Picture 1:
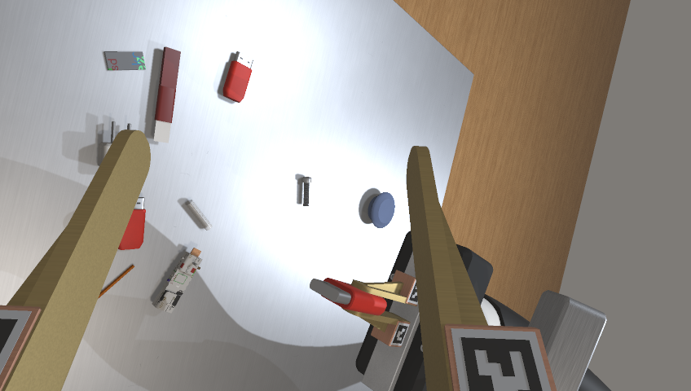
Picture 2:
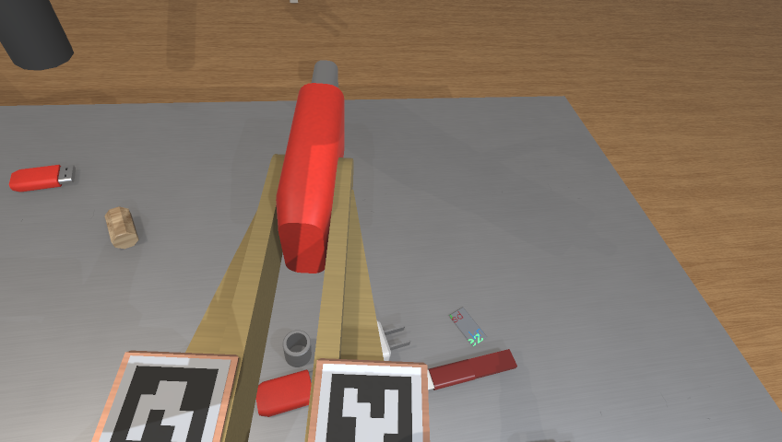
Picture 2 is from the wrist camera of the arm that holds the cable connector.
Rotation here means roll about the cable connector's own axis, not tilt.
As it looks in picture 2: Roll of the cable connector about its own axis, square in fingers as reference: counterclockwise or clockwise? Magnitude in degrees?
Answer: Clockwise, 1°
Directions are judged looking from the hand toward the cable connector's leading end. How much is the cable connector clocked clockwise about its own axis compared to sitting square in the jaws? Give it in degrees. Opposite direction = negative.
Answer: +1
